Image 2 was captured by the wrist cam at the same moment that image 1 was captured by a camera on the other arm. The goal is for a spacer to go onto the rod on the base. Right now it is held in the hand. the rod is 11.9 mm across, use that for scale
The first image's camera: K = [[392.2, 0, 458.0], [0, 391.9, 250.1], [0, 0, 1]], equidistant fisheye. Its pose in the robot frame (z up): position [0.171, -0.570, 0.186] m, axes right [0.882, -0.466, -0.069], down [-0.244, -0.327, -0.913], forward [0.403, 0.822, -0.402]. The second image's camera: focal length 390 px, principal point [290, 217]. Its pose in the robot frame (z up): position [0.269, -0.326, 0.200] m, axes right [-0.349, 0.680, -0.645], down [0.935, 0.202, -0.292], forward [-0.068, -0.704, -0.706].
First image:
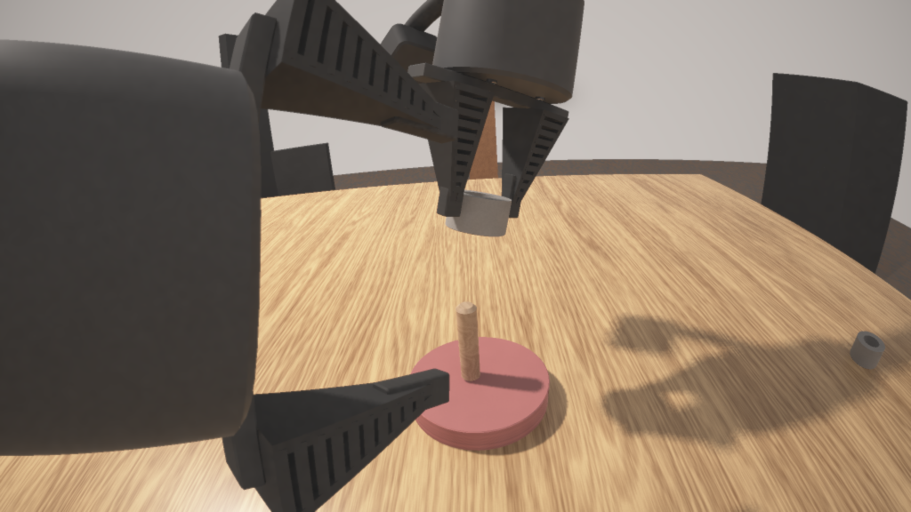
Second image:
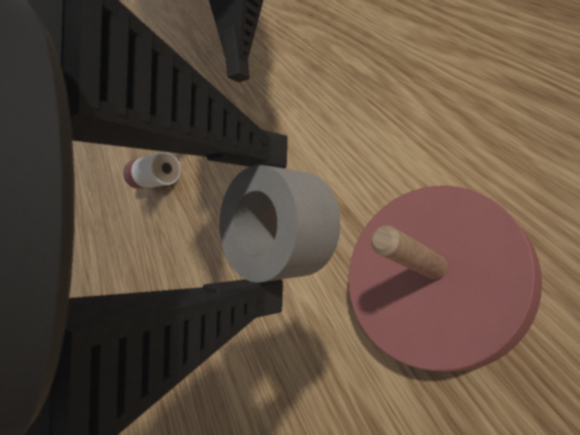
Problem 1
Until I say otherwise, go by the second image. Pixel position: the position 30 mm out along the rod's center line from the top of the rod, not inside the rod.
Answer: [337, 215]
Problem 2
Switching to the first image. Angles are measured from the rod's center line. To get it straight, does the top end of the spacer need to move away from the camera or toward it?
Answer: Toward
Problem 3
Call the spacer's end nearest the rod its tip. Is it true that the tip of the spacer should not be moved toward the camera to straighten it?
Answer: Yes
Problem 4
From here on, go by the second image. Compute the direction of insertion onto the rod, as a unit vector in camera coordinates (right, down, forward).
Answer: [0.64, 0.29, 0.71]
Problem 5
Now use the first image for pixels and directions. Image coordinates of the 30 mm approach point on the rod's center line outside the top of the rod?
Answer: [462, 256]
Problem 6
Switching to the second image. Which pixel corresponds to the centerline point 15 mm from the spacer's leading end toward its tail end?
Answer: [261, 223]
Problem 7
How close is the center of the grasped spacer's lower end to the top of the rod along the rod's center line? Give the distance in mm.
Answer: 43.9 mm
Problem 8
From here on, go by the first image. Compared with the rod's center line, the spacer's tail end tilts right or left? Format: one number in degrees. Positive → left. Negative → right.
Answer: -13
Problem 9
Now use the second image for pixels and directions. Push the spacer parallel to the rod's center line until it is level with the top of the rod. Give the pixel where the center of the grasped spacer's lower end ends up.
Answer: [371, 256]
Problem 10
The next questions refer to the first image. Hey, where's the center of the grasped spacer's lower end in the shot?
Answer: [475, 229]
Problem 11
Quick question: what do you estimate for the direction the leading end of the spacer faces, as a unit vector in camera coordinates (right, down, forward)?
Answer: [-0.15, 0.96, 0.25]
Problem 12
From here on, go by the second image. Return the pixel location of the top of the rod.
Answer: [382, 238]
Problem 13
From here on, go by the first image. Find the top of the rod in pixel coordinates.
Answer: [465, 305]
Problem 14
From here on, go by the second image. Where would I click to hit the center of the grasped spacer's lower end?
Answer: [298, 224]
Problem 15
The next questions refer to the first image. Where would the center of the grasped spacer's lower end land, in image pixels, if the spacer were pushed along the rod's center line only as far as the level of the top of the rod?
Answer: [479, 302]
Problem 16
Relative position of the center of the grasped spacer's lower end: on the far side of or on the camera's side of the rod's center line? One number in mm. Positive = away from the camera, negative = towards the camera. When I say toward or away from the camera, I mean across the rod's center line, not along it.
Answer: 1.9
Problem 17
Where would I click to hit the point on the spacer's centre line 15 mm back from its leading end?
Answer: [480, 200]
